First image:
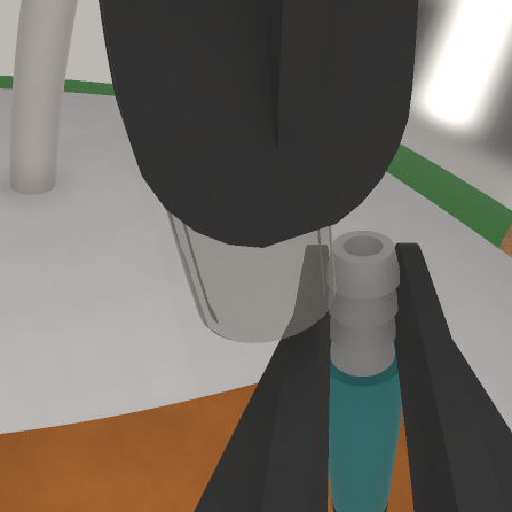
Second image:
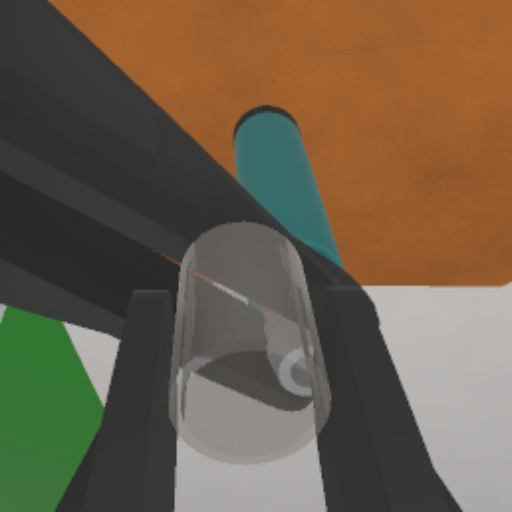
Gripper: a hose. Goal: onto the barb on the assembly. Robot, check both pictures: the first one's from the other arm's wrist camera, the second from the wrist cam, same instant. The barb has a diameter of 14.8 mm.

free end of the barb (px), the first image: (363, 245)
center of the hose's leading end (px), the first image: (266, 293)
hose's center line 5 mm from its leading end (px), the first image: (259, 261)
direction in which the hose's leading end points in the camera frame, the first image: [0.04, 0.85, 0.52]
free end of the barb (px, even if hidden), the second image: (311, 371)
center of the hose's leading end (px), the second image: (241, 277)
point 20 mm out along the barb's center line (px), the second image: (325, 453)
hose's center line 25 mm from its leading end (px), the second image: (248, 382)
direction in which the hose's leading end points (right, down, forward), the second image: [-0.02, -0.47, 0.88]
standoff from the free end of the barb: 7.5 mm
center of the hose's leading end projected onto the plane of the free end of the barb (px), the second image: (239, 252)
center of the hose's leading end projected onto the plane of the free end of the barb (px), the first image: (273, 335)
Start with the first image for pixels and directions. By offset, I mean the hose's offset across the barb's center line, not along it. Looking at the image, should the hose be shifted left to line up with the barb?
No
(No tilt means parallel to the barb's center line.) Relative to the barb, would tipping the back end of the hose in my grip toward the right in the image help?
Yes
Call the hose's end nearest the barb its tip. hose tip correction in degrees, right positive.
-2
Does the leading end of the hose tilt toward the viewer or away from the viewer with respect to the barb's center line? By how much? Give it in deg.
away, 1 deg
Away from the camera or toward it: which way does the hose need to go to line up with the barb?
away
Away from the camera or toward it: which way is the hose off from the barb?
toward
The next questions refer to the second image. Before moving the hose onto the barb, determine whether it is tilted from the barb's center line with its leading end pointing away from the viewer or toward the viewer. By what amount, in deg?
away, 2 deg
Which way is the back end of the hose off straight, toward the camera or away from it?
Toward the camera, by 2°.
